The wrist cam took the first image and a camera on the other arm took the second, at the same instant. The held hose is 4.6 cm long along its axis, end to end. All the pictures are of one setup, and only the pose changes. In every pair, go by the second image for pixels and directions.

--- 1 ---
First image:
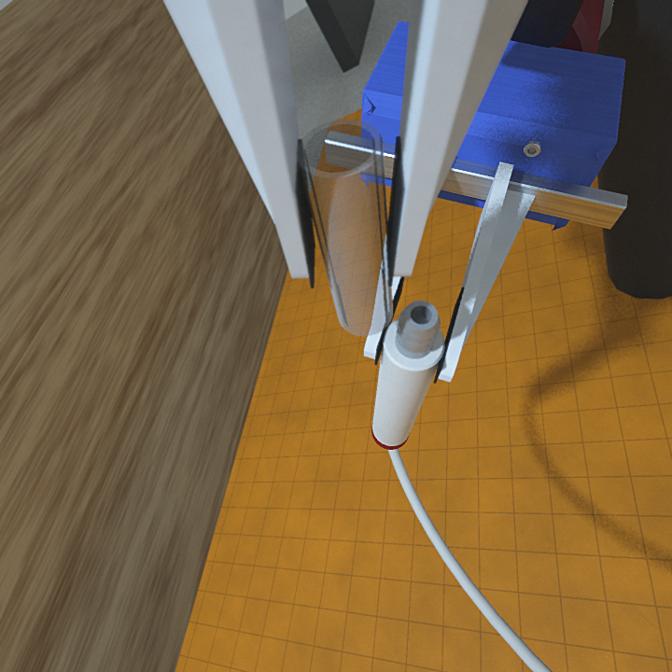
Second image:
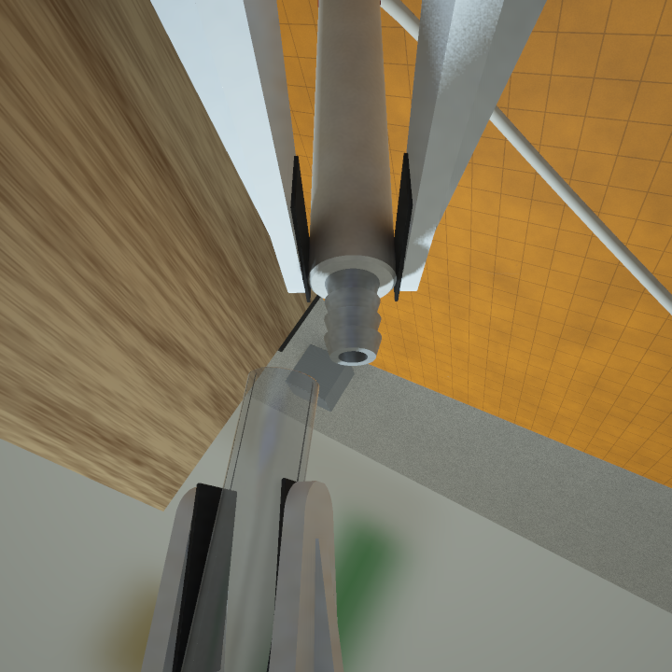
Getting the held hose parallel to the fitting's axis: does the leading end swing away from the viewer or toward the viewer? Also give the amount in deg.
Toward, 1°

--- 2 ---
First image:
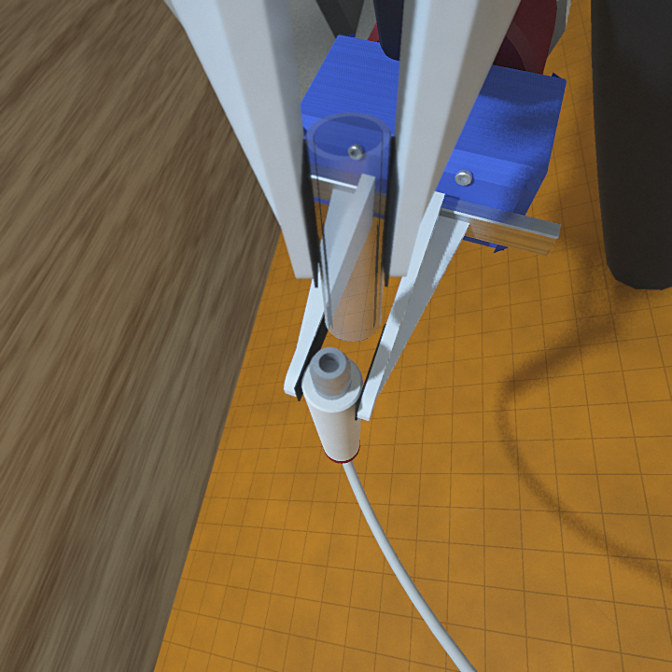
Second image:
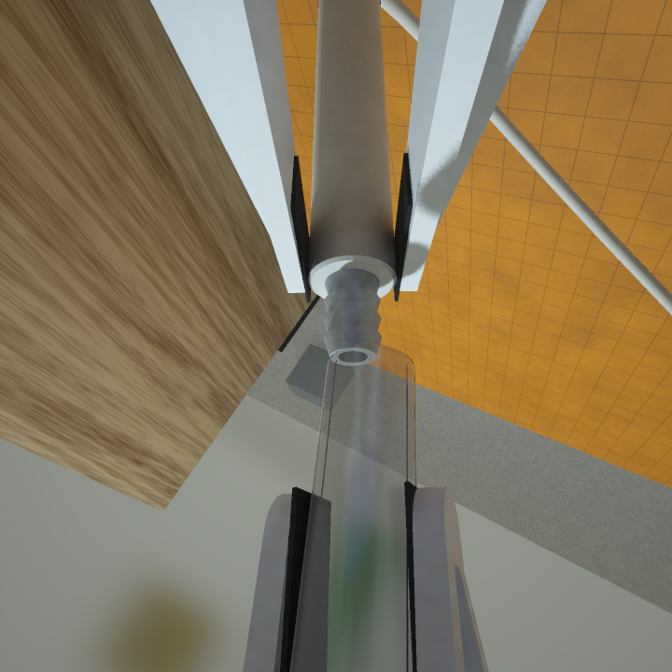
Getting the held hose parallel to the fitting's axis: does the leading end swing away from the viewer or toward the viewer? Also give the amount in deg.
Toward, 11°

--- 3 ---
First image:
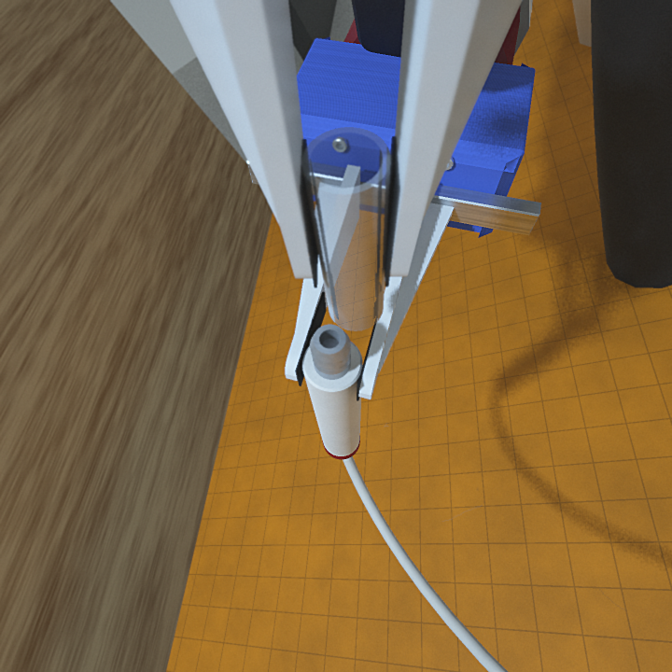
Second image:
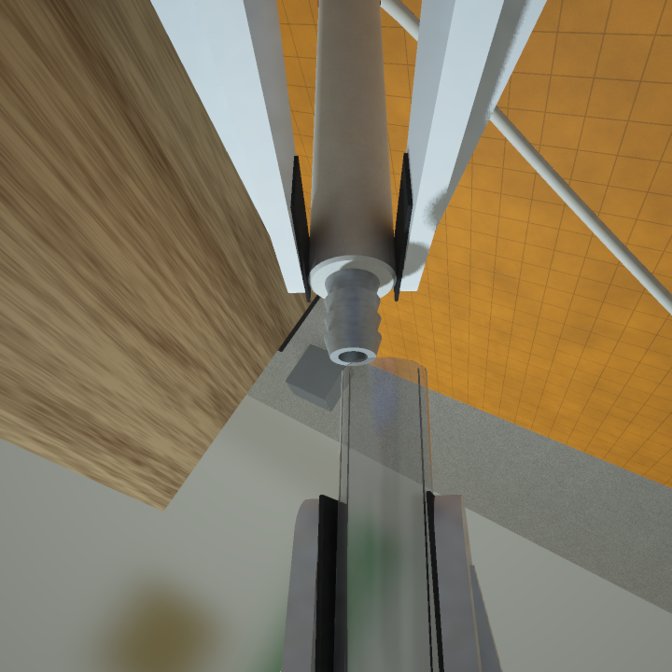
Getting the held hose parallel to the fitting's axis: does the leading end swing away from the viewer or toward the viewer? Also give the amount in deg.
Away, 2°

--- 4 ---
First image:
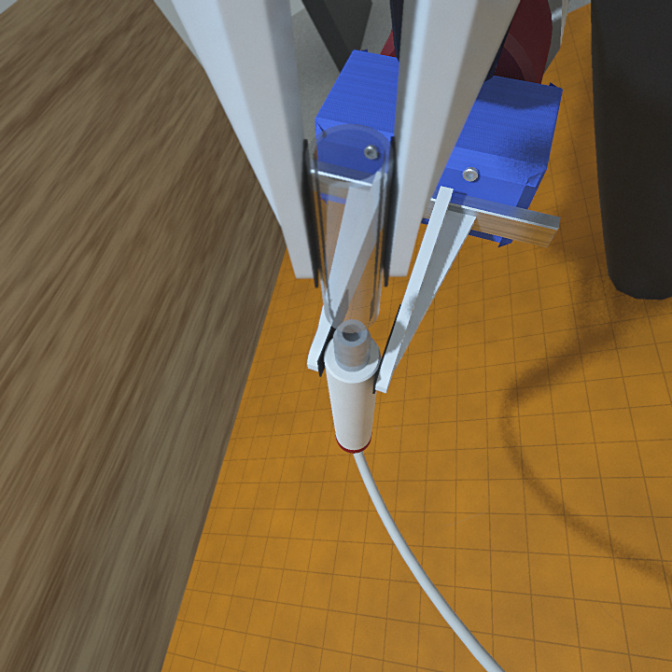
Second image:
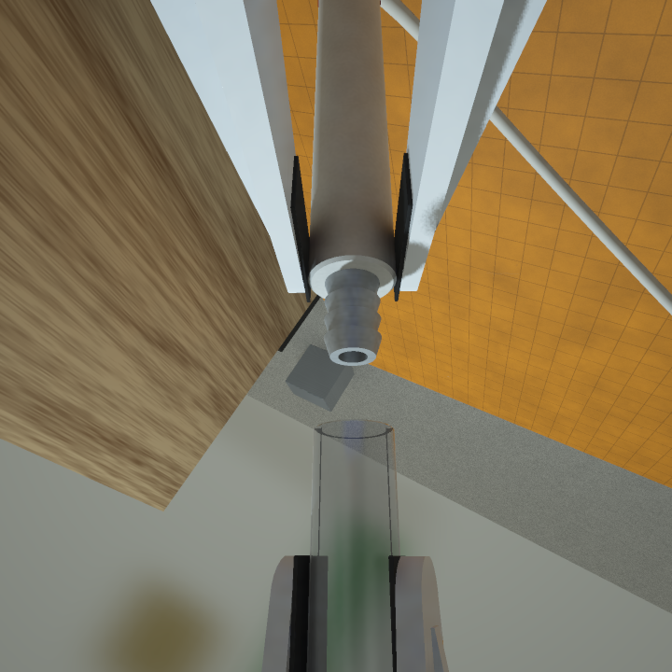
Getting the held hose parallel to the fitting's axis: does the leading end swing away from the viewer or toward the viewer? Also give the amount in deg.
0°

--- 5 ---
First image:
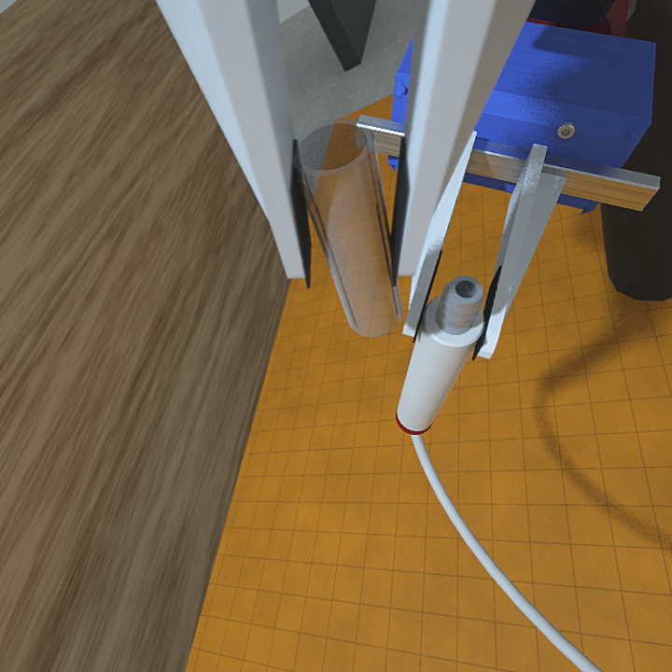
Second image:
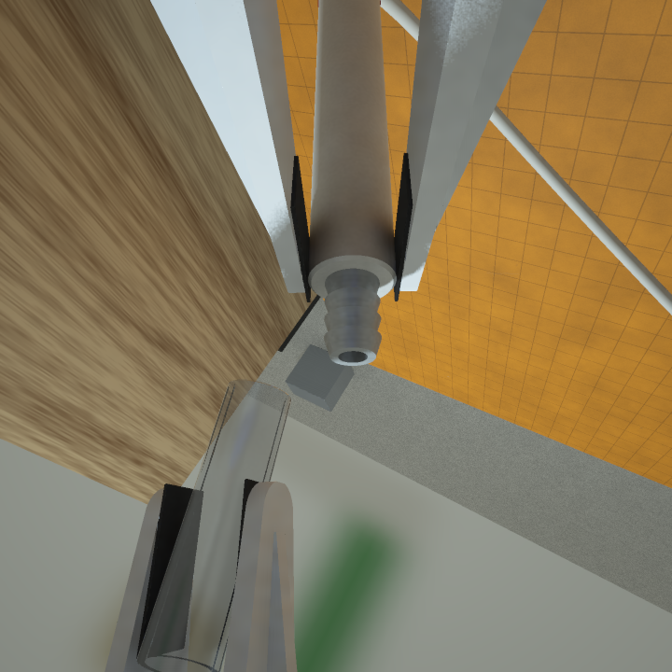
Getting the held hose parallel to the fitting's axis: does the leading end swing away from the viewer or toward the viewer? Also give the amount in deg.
0°
